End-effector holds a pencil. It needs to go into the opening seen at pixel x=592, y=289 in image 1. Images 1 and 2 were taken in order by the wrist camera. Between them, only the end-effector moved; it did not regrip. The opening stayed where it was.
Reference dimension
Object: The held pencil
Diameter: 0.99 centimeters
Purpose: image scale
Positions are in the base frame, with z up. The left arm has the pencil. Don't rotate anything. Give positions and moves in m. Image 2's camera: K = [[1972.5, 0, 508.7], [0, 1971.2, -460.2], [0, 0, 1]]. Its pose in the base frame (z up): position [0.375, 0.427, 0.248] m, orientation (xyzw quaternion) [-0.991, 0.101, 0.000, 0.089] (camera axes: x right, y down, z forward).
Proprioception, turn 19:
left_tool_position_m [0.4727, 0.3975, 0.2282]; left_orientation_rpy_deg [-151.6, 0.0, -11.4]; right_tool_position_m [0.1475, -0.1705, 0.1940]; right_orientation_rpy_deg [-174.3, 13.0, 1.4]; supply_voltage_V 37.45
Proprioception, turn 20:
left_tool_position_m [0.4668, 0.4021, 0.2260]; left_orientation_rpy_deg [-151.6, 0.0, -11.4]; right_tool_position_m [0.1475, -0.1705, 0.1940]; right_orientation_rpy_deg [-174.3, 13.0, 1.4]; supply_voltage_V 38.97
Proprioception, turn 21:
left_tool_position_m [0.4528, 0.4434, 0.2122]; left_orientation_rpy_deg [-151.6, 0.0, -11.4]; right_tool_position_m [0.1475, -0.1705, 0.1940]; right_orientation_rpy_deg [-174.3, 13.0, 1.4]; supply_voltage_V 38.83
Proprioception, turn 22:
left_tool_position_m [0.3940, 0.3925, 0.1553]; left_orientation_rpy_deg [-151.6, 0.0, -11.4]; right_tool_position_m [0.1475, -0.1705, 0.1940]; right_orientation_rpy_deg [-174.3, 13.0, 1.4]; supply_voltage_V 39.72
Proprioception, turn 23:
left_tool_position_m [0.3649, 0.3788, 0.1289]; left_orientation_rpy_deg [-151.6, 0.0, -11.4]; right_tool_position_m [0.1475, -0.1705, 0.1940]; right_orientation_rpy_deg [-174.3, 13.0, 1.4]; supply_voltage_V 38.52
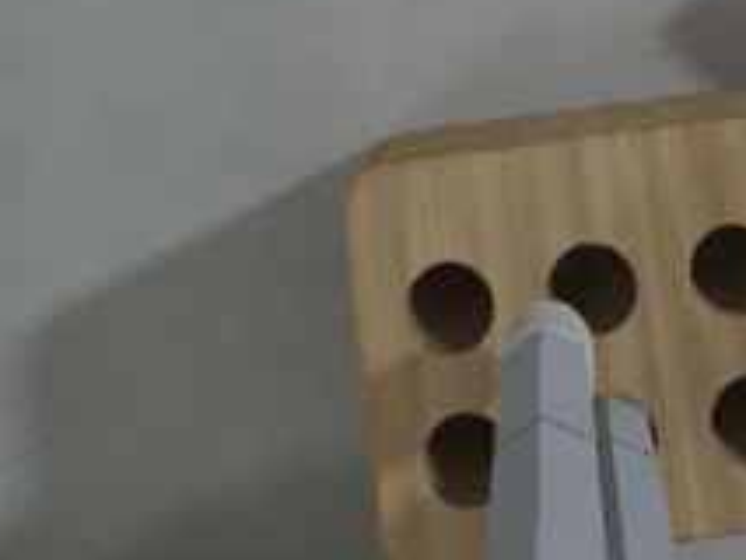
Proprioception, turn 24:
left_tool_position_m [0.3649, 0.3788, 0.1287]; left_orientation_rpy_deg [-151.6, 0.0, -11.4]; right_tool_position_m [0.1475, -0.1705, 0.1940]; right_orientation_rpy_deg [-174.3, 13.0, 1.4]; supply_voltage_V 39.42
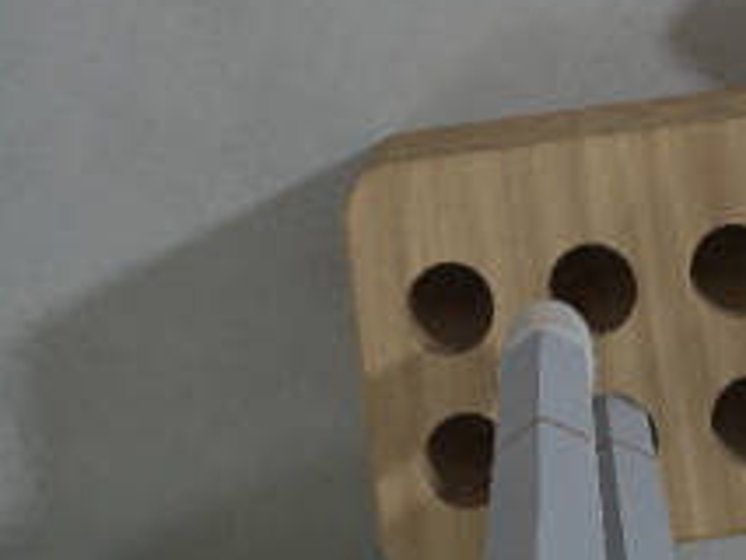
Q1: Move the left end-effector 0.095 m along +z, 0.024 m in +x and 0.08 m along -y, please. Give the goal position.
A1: [0.3889, 0.2988, 0.2237]
